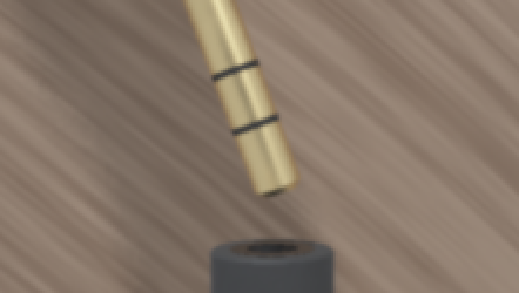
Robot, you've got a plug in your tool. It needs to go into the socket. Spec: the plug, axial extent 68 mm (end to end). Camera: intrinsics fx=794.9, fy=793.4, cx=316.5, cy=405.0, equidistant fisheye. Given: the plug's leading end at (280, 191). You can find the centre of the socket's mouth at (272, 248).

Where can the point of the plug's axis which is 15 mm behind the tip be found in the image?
(240, 85)

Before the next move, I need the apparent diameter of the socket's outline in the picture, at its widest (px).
52

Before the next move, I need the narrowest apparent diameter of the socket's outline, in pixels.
9

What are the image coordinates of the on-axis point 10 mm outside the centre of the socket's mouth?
(272, 174)

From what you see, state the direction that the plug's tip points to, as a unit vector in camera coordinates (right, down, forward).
[0.33, 0.87, 0.37]

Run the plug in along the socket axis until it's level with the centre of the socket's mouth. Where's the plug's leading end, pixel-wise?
(280, 248)

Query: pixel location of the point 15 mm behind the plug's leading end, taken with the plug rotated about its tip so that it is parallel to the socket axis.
(280, 78)

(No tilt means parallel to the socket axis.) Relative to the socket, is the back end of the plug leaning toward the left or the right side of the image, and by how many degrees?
Toward the left side, 20 degrees

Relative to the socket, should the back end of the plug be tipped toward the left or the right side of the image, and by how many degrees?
Toward the right side, 20 degrees

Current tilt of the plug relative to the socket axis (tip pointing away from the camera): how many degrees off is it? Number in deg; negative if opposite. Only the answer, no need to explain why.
1

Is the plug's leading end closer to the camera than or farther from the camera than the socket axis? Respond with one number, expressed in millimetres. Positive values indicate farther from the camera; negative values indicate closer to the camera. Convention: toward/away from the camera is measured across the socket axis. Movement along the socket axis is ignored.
0
